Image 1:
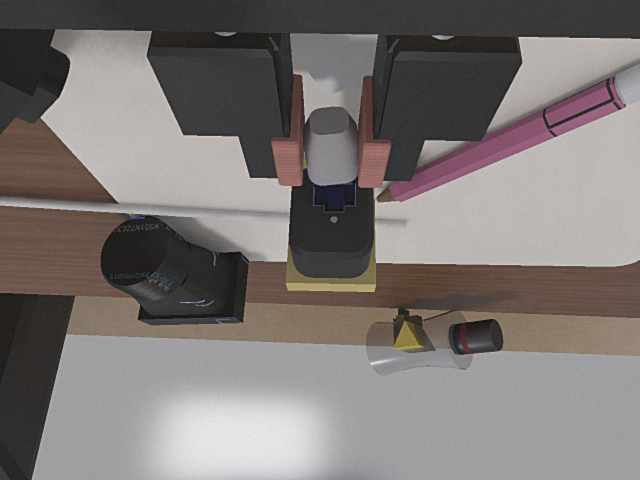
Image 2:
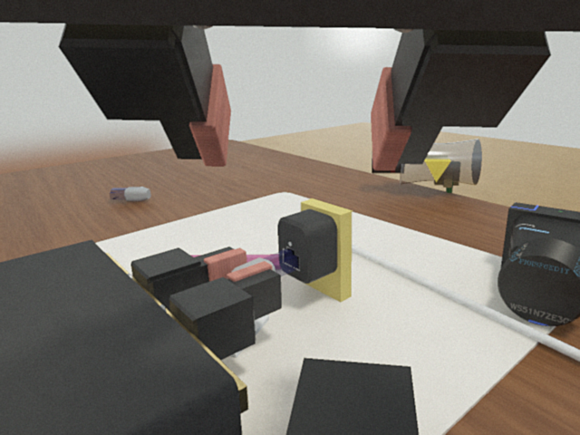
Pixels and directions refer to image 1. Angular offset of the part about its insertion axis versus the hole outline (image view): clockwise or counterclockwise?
counterclockwise
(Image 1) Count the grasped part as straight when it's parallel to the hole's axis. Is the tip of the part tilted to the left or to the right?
The tip is tilted to the right.
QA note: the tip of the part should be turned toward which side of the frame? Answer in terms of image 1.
Left
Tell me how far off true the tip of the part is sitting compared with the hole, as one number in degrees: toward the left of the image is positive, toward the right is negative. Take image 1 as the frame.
-2°
